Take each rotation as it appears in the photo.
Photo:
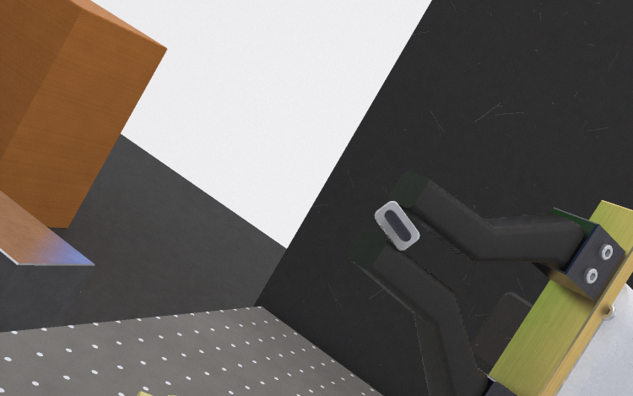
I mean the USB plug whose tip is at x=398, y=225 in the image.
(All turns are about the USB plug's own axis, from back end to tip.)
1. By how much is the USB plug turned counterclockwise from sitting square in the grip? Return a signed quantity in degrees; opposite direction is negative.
-19
